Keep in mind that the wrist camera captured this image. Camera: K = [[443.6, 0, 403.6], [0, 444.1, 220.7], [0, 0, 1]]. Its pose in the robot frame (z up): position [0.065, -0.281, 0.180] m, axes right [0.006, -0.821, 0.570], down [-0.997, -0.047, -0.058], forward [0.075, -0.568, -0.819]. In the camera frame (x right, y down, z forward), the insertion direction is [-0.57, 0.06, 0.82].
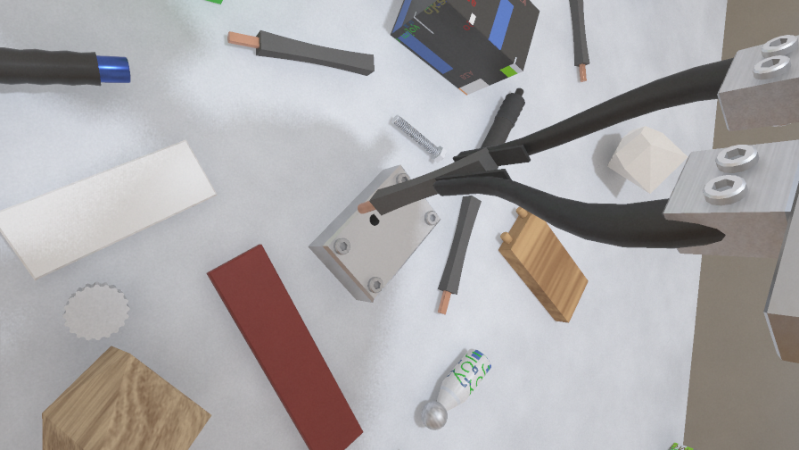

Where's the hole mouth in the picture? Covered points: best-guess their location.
(374, 219)

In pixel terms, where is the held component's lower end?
(361, 208)

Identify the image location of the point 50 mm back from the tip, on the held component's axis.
(454, 175)

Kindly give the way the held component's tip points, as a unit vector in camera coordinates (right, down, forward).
[-0.69, 0.20, 0.70]

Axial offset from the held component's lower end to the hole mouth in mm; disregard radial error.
5.2 mm

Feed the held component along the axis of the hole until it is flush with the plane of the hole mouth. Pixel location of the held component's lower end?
(355, 209)

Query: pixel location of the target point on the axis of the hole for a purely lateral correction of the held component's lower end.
(380, 219)

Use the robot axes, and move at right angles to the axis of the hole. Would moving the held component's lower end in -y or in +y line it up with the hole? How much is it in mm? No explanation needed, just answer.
-y, 9.4 mm

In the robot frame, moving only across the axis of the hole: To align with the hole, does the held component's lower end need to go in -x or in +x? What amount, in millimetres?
-x, 3.7 mm

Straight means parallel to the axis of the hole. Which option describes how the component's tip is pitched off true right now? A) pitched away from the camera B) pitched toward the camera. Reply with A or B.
B

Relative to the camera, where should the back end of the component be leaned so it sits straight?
Toward the camera

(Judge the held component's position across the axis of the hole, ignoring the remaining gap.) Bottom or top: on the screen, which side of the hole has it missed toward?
top

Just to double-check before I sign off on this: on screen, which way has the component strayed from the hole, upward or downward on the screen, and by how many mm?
Upward, 5.3 mm

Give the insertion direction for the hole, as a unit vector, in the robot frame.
[0.00, 0.00, -1.00]

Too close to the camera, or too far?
Too close.

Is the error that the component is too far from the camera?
No

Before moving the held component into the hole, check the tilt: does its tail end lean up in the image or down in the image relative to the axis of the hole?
Up

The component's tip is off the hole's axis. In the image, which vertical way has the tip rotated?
Down

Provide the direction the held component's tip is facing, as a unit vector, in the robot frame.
[-0.15, 0.16, -0.98]
